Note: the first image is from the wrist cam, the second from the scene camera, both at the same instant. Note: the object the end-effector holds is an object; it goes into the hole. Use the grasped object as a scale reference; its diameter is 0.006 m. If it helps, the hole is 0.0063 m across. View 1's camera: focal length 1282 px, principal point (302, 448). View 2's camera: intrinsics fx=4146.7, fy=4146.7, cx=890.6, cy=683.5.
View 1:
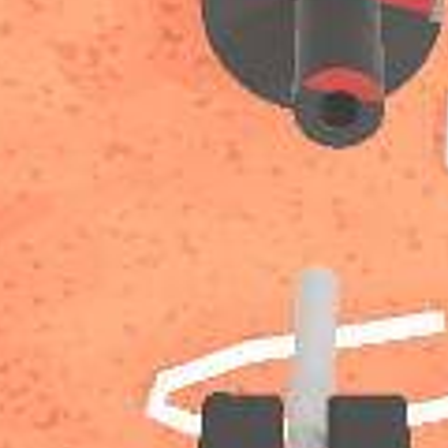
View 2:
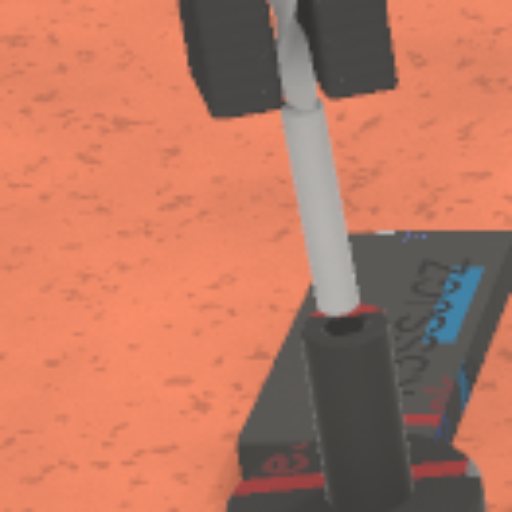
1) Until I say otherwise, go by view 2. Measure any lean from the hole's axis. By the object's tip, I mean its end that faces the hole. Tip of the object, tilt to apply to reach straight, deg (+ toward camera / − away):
2°
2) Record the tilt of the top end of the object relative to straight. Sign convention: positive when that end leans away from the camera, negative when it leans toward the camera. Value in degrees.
-2°
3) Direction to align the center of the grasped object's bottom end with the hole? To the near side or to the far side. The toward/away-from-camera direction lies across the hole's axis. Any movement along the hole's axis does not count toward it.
Far side
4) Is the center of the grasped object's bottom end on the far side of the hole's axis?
No
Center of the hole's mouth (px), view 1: (338, 111)
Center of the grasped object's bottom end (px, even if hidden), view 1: (318, 279)
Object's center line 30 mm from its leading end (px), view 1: (309, 428)
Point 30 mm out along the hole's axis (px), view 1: (339, 241)
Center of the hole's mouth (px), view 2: (344, 323)
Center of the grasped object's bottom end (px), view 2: (339, 307)
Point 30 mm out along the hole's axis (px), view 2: (315, 140)
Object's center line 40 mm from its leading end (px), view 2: (291, 54)
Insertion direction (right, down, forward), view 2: [0.06, 0.83, 0.56]
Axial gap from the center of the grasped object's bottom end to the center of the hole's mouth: 13 mm
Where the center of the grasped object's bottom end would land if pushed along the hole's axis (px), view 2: (352, 389)
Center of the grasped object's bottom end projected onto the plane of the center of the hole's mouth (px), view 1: (318, 223)
